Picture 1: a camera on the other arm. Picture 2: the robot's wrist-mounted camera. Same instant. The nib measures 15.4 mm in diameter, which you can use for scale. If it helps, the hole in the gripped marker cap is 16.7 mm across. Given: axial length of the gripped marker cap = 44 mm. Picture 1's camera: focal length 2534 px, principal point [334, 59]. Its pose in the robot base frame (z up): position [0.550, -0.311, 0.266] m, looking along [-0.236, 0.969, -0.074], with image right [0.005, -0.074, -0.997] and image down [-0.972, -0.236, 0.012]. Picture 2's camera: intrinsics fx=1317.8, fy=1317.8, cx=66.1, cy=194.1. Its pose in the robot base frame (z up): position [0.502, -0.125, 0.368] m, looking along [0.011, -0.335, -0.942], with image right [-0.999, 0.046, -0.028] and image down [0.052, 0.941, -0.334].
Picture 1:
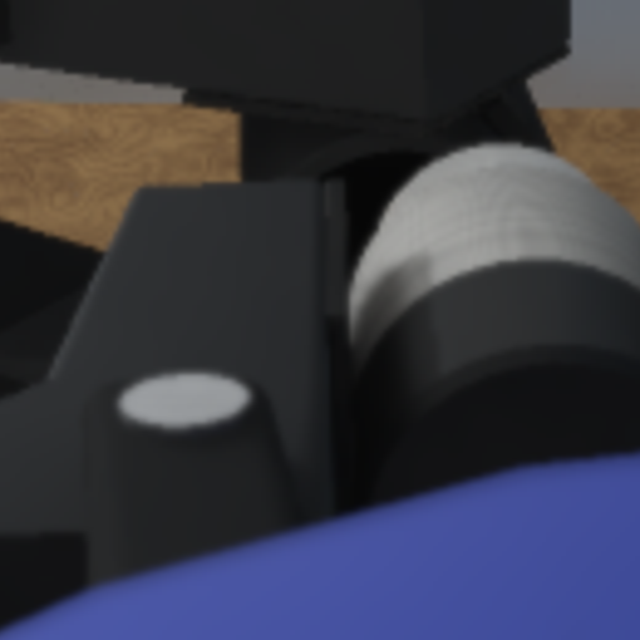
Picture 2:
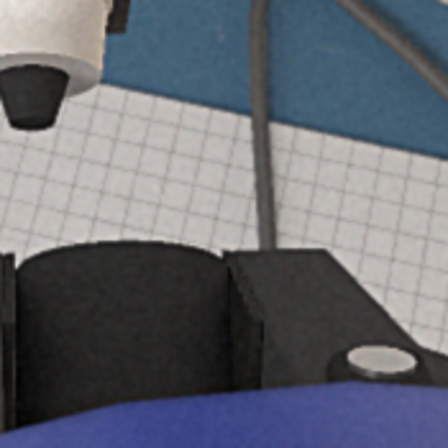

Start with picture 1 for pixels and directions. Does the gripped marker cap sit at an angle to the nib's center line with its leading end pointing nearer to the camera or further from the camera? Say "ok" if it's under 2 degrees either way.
ok

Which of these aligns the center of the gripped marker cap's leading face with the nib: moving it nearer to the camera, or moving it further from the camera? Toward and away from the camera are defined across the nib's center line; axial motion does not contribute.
Nearer

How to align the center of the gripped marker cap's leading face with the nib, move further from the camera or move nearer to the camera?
Nearer

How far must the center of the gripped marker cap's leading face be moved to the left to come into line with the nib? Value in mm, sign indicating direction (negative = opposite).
-6

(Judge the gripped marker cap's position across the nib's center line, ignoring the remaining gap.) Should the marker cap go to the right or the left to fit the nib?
It should go to the right.

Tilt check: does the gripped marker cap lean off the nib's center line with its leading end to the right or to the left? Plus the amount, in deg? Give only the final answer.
2 degrees right

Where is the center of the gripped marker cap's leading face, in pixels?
[397, 276]

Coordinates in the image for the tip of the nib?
[492, 236]

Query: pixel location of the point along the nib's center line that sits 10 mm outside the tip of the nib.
[481, 180]

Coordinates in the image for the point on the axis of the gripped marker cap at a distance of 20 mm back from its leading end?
[377, 177]

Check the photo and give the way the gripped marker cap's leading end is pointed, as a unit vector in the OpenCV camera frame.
[0.05, 0.27, -0.96]

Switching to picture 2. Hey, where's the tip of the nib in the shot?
[32, 124]

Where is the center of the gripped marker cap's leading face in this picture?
[120, 267]

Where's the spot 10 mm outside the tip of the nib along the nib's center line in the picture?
[32, 221]

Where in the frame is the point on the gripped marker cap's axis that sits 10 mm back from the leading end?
[123, 375]

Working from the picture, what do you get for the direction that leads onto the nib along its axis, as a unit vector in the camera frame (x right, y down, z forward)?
[-0.02, -0.96, 0.27]

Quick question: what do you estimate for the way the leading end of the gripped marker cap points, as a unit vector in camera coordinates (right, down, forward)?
[-0.01, -0.95, 0.31]

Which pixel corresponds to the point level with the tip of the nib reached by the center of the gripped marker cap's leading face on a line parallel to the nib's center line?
[116, 106]

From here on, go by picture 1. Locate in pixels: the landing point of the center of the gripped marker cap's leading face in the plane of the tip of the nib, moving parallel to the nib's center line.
[405, 373]

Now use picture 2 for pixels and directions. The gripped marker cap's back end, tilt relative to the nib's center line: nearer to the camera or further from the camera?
Nearer
